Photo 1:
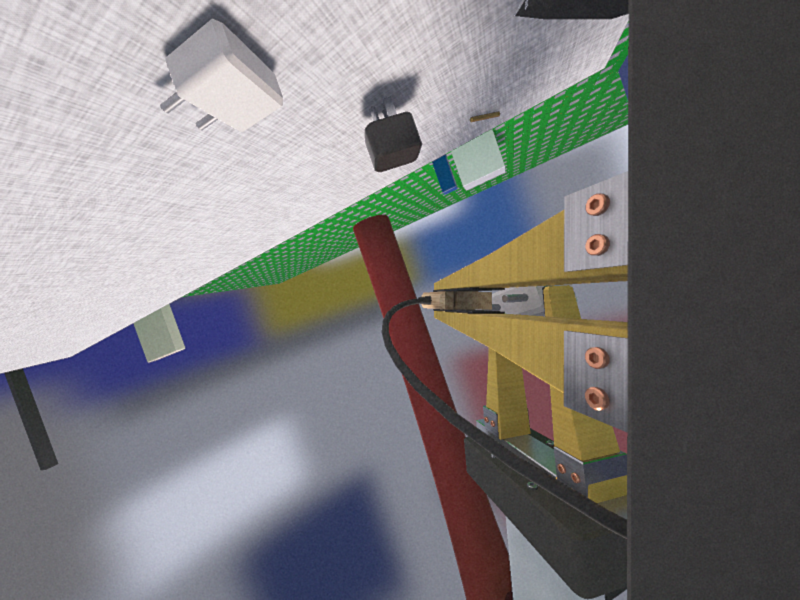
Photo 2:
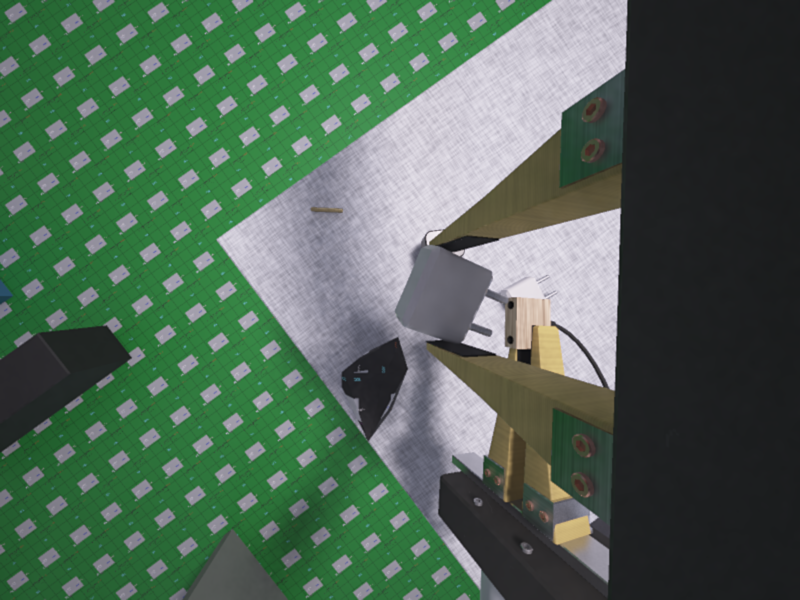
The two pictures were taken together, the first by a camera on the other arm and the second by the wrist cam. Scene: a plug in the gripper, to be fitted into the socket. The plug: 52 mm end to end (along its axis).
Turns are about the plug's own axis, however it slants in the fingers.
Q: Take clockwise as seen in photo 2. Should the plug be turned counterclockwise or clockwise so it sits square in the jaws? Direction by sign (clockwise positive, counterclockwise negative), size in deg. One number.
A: -14

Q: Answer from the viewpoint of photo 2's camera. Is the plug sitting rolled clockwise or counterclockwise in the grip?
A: clockwise

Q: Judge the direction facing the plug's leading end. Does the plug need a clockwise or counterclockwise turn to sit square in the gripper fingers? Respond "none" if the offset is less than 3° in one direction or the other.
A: clockwise

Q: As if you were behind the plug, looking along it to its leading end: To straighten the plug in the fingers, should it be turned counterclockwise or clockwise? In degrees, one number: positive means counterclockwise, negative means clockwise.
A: 14
